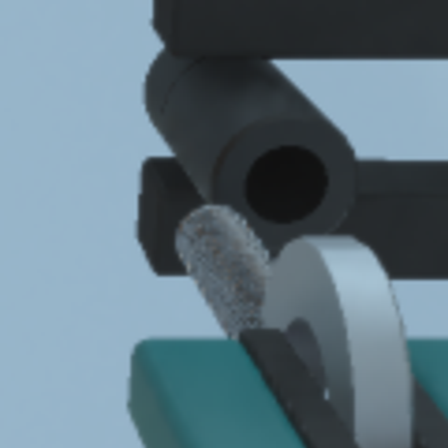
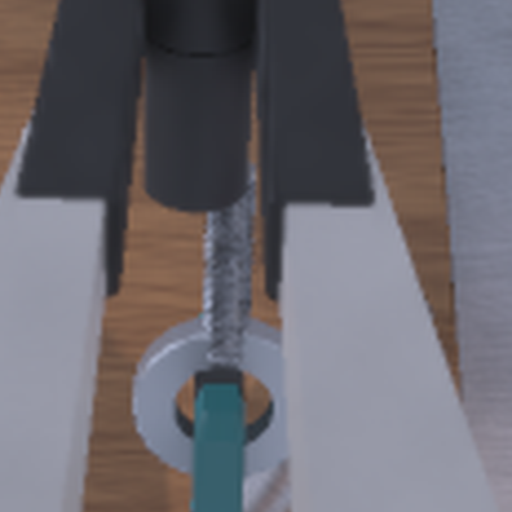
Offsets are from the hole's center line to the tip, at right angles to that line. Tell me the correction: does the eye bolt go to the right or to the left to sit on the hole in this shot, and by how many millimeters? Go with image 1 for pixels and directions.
To the right, 4.8 millimeters
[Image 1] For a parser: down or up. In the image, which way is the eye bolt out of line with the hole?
down
